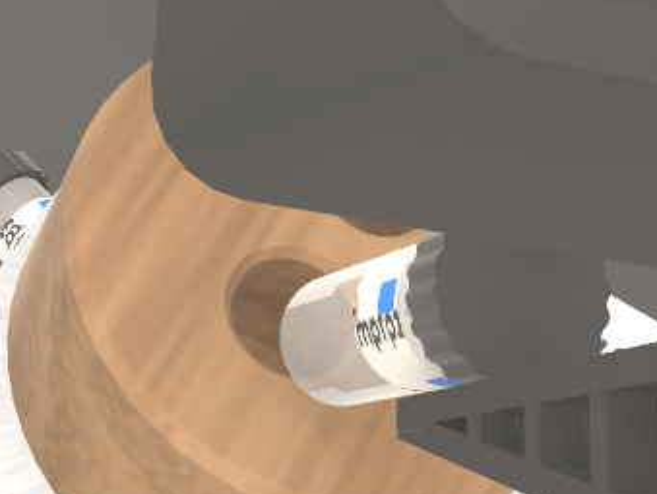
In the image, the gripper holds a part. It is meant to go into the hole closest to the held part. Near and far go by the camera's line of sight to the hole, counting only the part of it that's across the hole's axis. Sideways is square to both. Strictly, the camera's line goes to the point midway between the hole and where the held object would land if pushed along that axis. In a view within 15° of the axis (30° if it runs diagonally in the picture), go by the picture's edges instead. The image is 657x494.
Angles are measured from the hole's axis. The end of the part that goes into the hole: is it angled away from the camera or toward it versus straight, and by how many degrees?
Away from the camera, 17°
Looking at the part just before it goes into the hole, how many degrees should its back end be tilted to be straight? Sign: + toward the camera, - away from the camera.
-17°
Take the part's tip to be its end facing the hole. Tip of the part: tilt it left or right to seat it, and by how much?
Right by 13°
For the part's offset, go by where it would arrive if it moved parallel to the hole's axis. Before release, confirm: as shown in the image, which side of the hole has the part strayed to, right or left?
Right
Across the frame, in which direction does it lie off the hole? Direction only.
right
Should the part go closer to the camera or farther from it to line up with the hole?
Farther
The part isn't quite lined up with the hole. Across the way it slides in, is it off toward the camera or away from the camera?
toward
